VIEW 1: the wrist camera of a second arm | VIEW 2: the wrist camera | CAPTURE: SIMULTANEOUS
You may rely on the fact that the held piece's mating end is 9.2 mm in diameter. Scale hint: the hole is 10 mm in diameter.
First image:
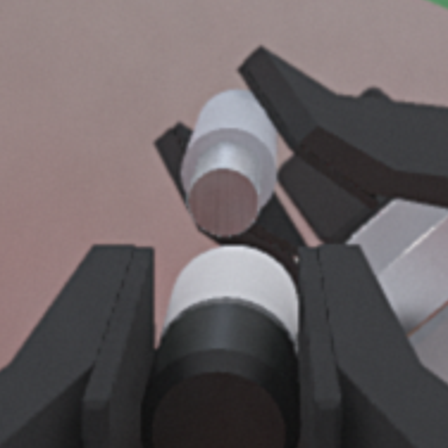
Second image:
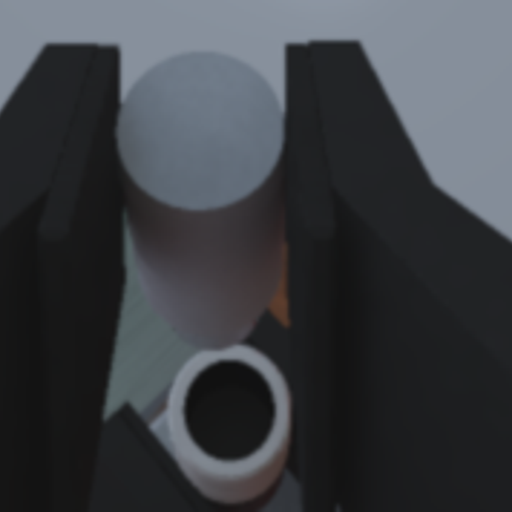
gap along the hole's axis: 20 mm
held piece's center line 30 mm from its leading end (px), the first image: (235, 138)
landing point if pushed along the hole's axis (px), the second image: (217, 359)
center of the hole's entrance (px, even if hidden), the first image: (234, 305)
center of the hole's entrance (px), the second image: (229, 409)
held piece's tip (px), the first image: (223, 202)
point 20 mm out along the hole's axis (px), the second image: (226, 356)
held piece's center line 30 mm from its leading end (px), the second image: (204, 176)
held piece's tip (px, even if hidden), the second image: (213, 301)
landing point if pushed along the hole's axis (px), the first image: (211, 264)

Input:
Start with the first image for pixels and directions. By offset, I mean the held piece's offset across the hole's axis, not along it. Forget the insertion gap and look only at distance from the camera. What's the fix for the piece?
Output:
Move it away from the camera.
